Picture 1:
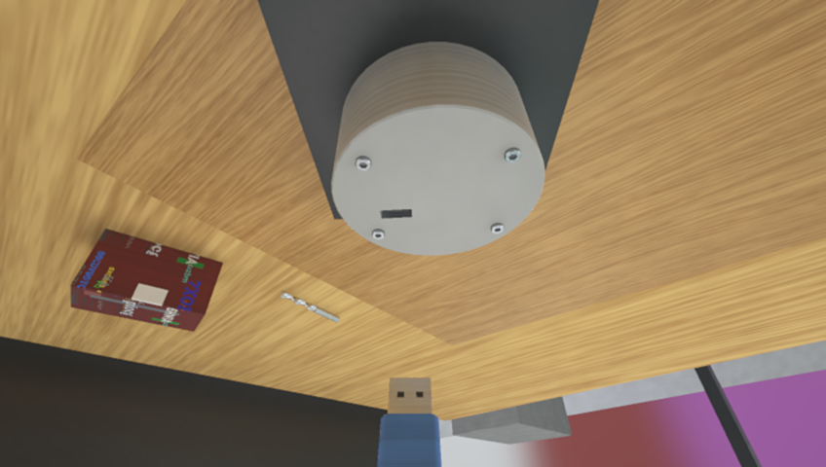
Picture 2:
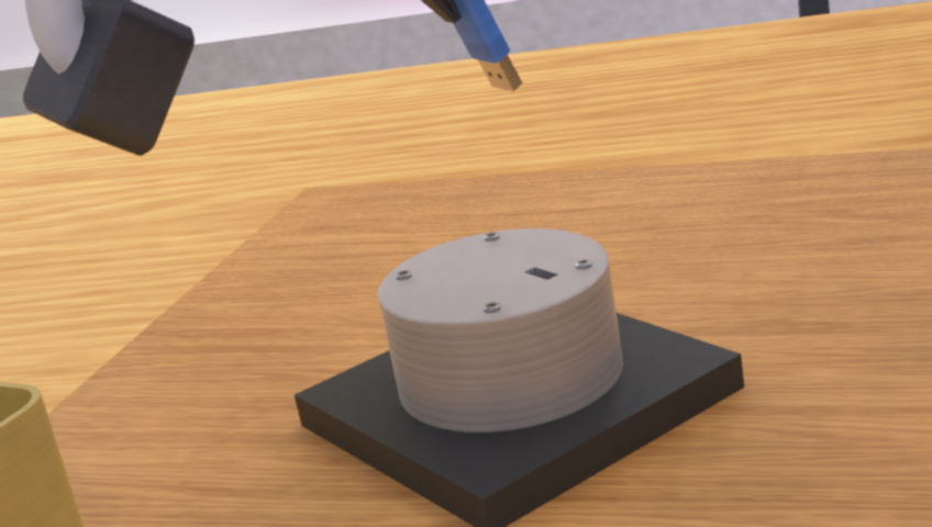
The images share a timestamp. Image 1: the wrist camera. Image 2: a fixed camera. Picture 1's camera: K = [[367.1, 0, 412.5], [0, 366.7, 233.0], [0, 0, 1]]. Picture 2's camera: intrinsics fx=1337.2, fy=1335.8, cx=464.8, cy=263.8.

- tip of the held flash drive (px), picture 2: [507, 85]
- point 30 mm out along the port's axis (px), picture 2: [527, 188]

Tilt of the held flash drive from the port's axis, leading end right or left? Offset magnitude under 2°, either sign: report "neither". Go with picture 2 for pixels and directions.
right

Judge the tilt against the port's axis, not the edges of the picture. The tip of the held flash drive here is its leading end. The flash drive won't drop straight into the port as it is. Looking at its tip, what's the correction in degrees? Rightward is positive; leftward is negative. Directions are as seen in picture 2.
-17°
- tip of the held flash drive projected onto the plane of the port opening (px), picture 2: [537, 268]
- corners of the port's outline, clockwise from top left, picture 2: [523, 272], [534, 266], [559, 274], [547, 280]

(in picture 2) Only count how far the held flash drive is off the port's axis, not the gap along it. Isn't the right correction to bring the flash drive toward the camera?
Yes

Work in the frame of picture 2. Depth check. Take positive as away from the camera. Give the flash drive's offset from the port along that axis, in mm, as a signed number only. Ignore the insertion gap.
+4.7
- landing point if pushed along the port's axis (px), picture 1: [407, 216]
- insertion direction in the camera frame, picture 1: [-0.02, -0.79, 0.61]
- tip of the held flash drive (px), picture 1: [410, 382]
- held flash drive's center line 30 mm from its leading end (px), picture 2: [466, 7]

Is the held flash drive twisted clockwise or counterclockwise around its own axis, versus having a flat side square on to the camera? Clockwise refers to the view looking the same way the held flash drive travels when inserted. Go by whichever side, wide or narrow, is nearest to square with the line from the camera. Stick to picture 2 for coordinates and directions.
counterclockwise
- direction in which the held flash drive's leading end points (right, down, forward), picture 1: [0.00, -0.52, 0.85]
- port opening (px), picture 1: [396, 213]

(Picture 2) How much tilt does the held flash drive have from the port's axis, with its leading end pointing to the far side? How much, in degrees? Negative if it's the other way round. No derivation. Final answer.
13

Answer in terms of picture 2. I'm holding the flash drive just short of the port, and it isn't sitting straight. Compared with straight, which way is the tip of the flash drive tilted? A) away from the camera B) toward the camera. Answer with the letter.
A
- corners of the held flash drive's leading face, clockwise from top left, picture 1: [389, 377], [430, 377], [430, 386], [390, 386]
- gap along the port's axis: 63.7 mm
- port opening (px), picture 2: [541, 273]
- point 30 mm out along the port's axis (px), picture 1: [395, 279]

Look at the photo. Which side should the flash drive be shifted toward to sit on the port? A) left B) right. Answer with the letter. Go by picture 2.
B
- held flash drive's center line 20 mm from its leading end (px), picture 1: [409, 451]
